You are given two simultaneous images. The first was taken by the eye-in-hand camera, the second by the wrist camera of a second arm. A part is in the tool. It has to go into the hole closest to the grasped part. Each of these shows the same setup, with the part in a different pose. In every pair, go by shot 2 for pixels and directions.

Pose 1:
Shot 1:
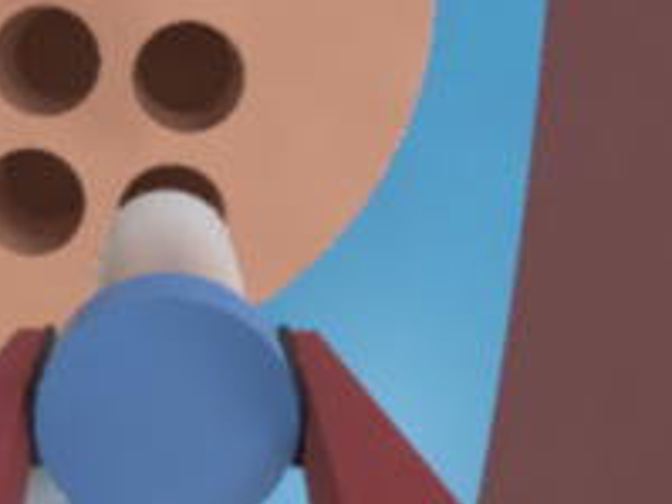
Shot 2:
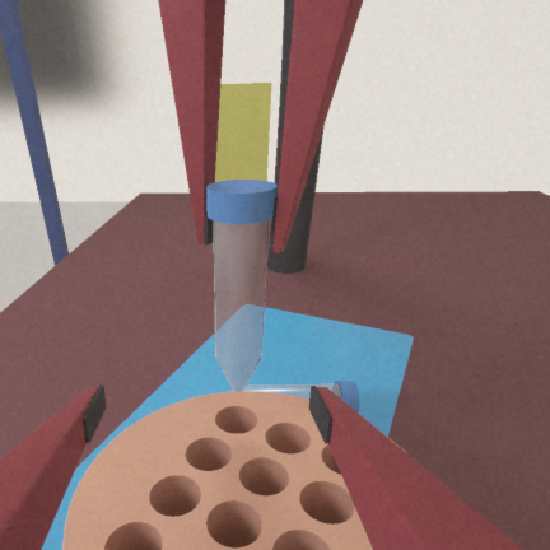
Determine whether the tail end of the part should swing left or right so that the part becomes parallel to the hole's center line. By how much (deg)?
0 degrees

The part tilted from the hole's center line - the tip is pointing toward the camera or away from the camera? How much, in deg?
0 degrees

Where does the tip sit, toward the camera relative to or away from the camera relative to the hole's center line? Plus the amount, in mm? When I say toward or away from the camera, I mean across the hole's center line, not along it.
Toward, 2.5 mm
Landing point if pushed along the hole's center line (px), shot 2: (237, 421)
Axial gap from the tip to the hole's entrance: 27.1 mm

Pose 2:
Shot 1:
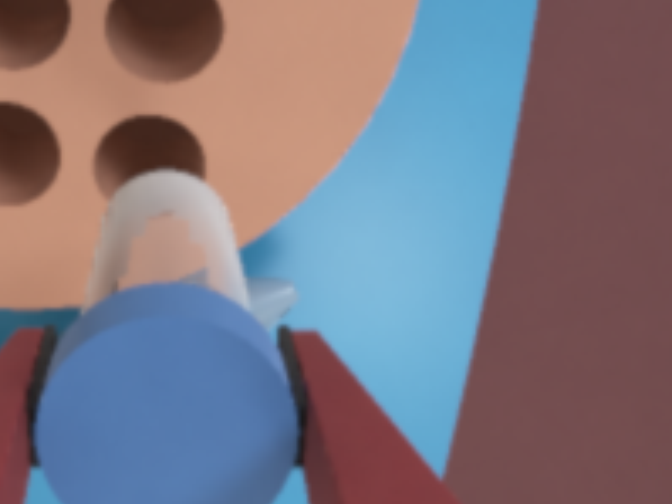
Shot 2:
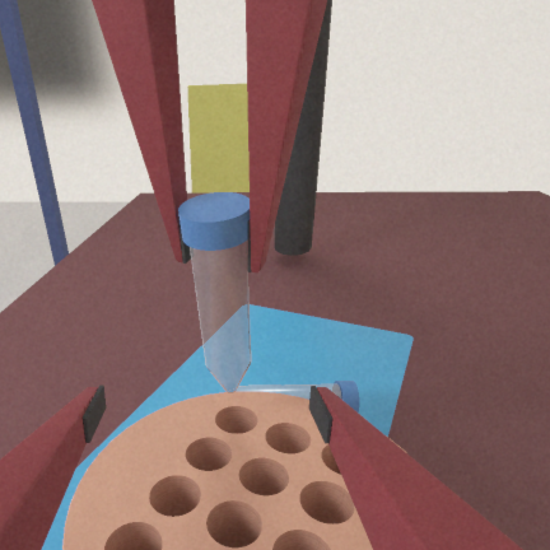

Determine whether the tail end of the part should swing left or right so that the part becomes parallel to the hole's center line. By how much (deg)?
Right, 4 degrees

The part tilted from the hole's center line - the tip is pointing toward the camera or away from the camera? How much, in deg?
Away, 9 degrees

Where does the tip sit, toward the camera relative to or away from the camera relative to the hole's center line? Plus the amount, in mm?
Away, 1.4 mm
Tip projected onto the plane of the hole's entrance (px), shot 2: (230, 417)
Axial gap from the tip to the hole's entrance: 23.4 mm

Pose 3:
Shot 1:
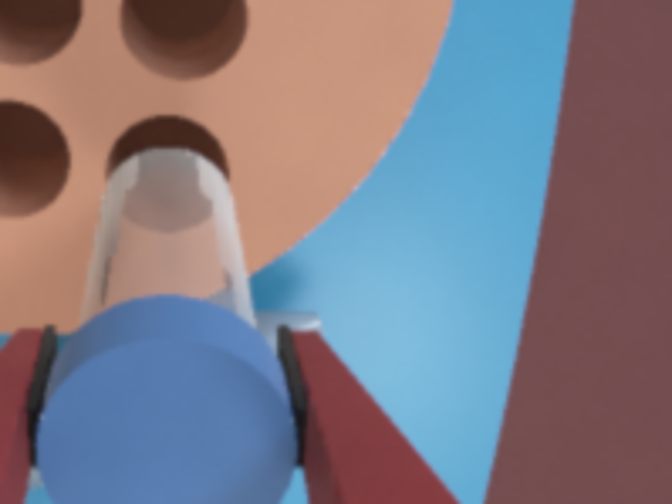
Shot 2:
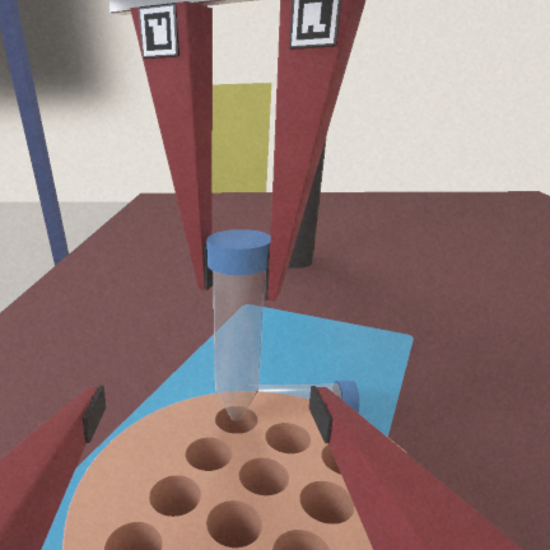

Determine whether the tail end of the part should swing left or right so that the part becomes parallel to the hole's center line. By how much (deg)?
0 degrees

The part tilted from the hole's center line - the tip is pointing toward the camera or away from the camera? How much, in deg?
0 degrees

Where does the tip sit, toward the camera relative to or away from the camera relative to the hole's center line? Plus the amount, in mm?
0.0 mm
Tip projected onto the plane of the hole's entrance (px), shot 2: (236, 419)
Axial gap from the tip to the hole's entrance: 1.5 mm

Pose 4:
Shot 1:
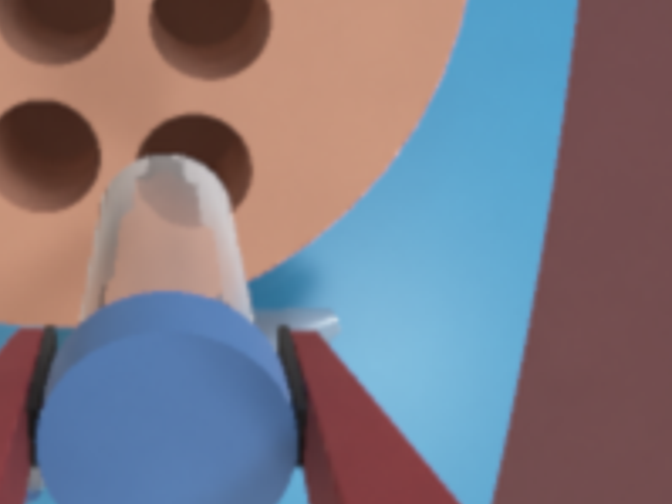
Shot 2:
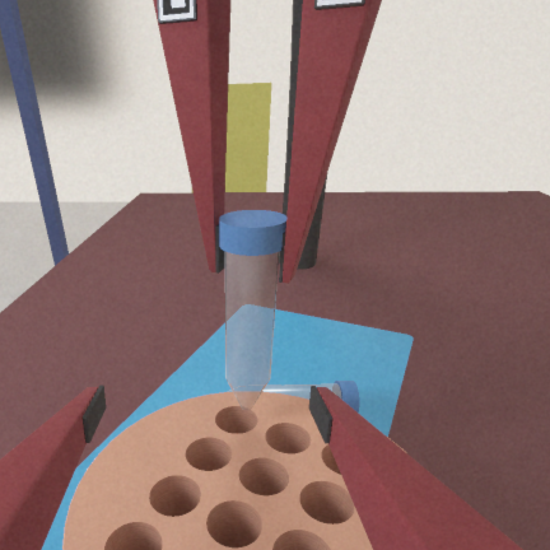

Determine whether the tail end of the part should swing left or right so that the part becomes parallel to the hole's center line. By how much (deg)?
0 degrees

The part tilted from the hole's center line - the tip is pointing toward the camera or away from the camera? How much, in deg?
0 degrees

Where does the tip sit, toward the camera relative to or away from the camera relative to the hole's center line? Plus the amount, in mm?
Toward, 2.3 mm
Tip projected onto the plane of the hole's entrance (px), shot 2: (246, 422)
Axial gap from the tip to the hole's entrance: 12.3 mm

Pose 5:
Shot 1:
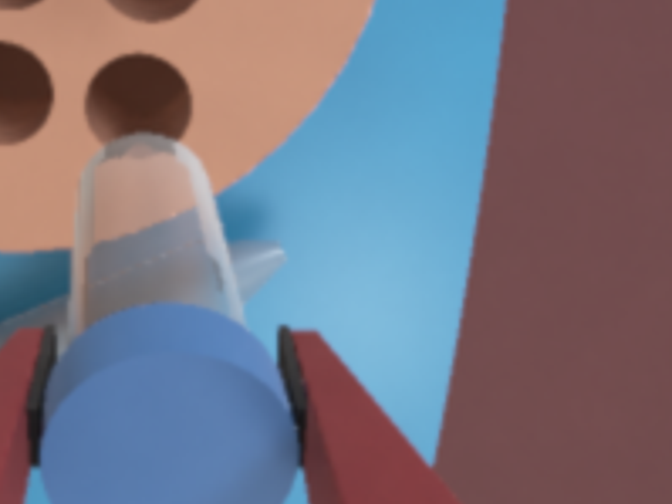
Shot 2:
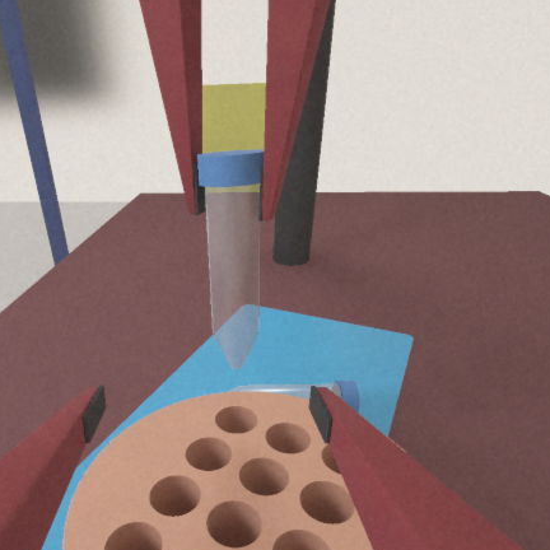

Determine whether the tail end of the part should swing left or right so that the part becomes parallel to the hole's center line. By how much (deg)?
Right, 2 degrees

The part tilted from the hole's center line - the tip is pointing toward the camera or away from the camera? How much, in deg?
Toward, 4 degrees

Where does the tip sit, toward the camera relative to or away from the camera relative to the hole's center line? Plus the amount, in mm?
Away, 2.8 mm
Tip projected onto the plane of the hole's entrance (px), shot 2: (235, 416)
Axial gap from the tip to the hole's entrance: 40.0 mm

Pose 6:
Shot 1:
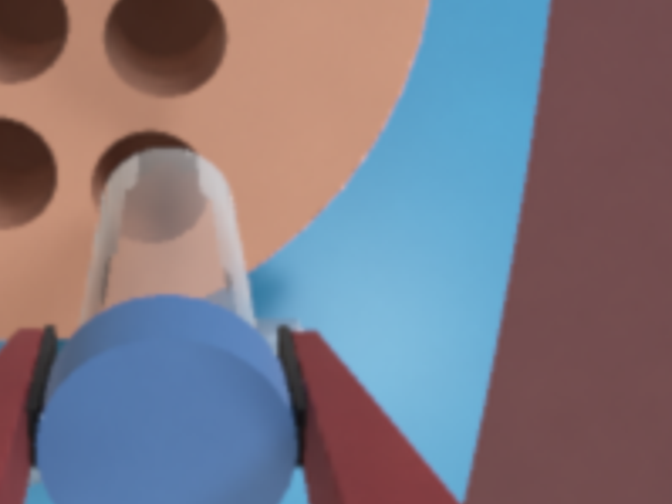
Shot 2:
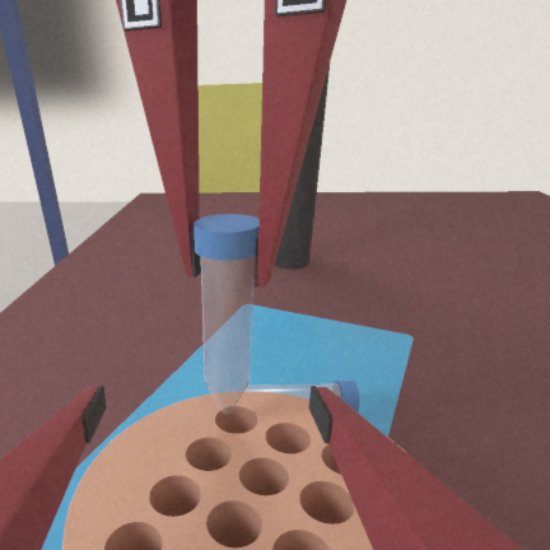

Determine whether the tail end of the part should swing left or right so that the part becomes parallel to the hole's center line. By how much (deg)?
0 degrees

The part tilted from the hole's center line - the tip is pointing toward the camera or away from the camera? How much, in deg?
0 degrees

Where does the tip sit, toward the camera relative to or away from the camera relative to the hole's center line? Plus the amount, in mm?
Toward, 4.2 mm
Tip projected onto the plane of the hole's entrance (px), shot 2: (227, 423)
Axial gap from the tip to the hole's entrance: 10.7 mm
